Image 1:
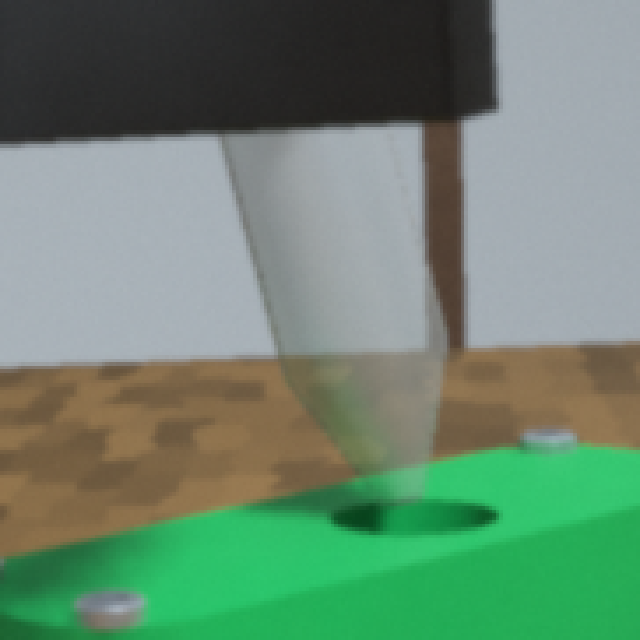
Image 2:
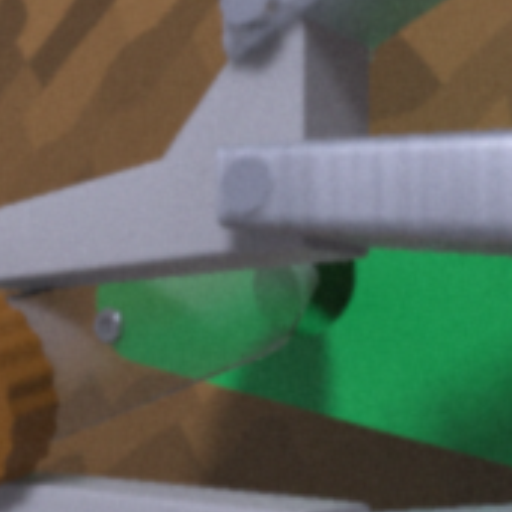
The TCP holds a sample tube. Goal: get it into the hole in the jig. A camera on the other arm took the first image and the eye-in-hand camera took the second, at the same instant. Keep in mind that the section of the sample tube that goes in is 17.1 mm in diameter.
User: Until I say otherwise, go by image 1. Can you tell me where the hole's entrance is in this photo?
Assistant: (413, 516)
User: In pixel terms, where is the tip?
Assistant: (403, 501)
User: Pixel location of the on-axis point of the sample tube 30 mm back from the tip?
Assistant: (329, 227)
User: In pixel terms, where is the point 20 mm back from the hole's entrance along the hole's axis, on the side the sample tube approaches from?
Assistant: (409, 330)
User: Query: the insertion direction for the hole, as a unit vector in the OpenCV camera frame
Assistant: [0.08, 0.98, 0.20]
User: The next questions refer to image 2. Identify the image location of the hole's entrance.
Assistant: (302, 278)
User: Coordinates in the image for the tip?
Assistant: (305, 276)
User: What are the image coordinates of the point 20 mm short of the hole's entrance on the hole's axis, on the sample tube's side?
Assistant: (217, 269)
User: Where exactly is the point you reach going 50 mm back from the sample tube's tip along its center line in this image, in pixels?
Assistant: (74, 354)
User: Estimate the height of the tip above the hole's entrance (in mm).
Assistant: 2.0 mm
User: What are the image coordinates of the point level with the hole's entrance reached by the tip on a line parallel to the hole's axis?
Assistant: (313, 277)
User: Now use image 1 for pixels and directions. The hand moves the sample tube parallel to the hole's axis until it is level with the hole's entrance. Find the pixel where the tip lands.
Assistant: (404, 520)
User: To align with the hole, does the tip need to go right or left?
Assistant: Right
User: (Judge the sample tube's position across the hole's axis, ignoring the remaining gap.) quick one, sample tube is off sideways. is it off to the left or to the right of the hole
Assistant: to the left
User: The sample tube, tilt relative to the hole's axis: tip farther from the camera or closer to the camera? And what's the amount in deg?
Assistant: Closer, 6°
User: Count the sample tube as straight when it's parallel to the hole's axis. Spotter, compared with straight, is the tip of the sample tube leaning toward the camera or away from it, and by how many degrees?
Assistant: Toward the camera, 6°
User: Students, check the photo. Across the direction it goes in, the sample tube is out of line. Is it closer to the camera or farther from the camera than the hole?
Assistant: Closer
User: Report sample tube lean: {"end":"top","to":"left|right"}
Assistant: {"end":"top","to":"left"}
